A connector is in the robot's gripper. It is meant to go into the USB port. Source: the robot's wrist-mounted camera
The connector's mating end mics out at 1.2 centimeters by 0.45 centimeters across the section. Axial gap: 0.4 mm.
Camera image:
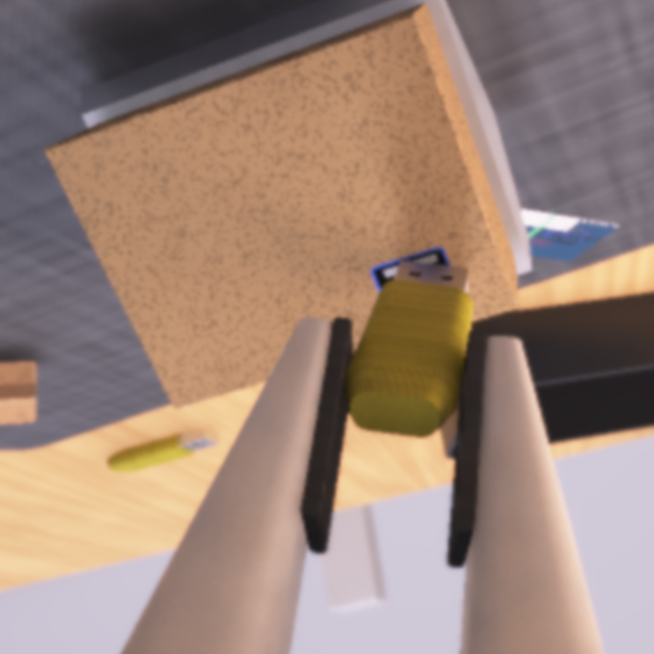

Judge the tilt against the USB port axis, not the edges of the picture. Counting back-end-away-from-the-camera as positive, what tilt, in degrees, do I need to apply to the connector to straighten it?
-2.1 degrees
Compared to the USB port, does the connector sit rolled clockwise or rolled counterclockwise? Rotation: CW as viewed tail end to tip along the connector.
Clockwise
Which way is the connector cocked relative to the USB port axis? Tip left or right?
Right
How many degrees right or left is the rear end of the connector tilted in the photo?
1.8° left.
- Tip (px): (433, 275)
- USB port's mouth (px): (411, 272)
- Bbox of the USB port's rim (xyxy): [372, 248, 451, 296]
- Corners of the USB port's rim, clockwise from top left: (372, 269), (441, 248), (451, 274), (383, 296)
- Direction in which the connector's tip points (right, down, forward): [0.11, -0.38, 0.92]
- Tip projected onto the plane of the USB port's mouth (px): (433, 274)
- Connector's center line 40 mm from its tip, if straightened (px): (413, 383)
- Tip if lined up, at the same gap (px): (411, 273)
